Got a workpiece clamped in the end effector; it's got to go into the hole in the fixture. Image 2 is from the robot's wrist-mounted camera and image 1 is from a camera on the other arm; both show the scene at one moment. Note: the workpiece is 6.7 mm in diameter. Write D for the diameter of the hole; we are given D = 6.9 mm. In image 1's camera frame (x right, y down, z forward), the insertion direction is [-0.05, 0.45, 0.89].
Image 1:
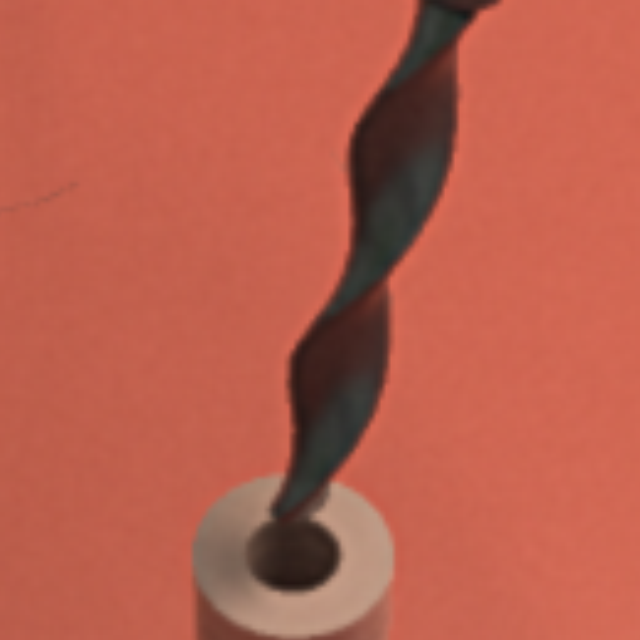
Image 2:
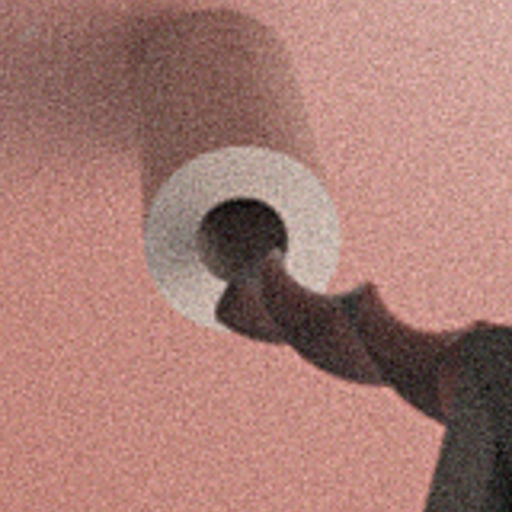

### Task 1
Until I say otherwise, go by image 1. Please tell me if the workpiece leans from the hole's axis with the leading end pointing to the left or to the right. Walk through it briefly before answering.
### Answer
Leading end at (299, 501)
30 mm back along its center line: (411, 114)
If it were straight, that would be at (302, 189)
The difference has a component of 110.4 px to the right
At about 16.27 px/mm, that's 110.4 / 16.27 = 6.8 mm
Its back end leans asin(6.8 / 30) = 13° that way, so its leading end points to the left
Final answer: Left
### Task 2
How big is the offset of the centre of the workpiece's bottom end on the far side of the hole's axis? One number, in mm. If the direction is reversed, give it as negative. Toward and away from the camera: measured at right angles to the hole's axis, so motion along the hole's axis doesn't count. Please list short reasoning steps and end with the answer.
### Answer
Image 1: leading end at (299, 501), hole at (293, 554)
Image 2: leading end at (249, 289), hole at (242, 241)
Let g be the gap along the axis, d the offset away from image 1's camera, and s the offset to the right in image 1
s ≈ 0.4 mm
In image 1 it looks 3.6 mm out along the axis: 0.6 g + 0.8 d = 3.6
In image 2 it looks 3.4 mm out along the axis: 0.33 g - 0.85 d + 0.41 s = 3.4
Solving: g = 7.3 mm, d = -1.0 mm
Final answer: -1.0
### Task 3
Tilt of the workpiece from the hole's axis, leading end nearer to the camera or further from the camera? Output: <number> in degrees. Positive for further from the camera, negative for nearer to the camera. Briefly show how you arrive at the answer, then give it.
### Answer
Leading end at (299, 501)
30 mm back along its center line: (411, 114)
If it were straight, that would be at (302, 189)
The difference has a component of 100.5 px further from the camera
At about 12.22 px/mm, that's 100.5 / 12.22 = 8.2 mm
Its back end leans asin(8.2 / 30) = 16° that way, so its leading end points nearer to the camera
Final answer: -16
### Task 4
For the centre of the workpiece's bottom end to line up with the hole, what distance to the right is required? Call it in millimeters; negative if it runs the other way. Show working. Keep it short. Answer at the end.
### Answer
Leading end at (299, 501), hole at (293, 554)
Gap along the axis ≈ 7.3 mm
Pushed straight in, it lands at (299, 565)
Its miss has a component of 6.1 px to the right
Scale that way ≈ 13.99 px/mm
Offset = 6.1 / 13.99 = 0.4 mm
Final answer: -0.4
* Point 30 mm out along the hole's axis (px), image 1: (294, 260)
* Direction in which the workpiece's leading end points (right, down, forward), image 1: [-0.27, 0.66, 0.70]
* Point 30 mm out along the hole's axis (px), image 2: (267, 399)
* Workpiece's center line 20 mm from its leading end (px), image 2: (359, 331)
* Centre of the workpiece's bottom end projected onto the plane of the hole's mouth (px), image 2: (243, 254)
